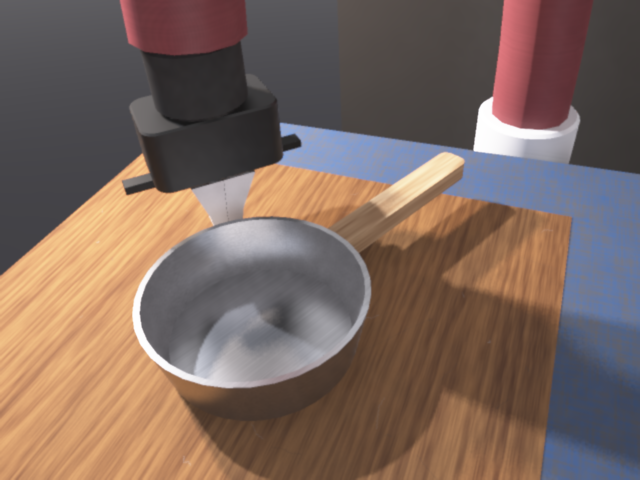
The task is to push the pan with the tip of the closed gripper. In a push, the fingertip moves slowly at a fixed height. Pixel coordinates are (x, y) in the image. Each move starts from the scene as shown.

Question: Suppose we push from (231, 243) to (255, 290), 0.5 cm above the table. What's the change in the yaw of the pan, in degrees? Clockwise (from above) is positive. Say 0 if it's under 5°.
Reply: 0

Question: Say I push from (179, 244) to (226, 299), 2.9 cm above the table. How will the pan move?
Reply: It slides, and turns counterclockwise by about 15° (seen from above).

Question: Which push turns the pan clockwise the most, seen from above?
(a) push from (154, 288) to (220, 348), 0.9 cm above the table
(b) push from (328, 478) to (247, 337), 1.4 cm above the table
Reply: (b)
